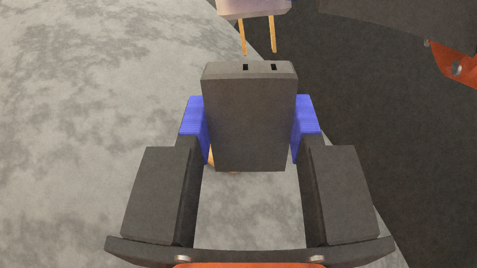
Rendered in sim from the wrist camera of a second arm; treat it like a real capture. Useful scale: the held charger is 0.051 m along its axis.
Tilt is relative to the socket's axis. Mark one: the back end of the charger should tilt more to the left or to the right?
right

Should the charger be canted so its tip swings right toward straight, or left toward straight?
Left

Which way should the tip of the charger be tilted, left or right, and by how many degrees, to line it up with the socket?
Left, 6 degrees
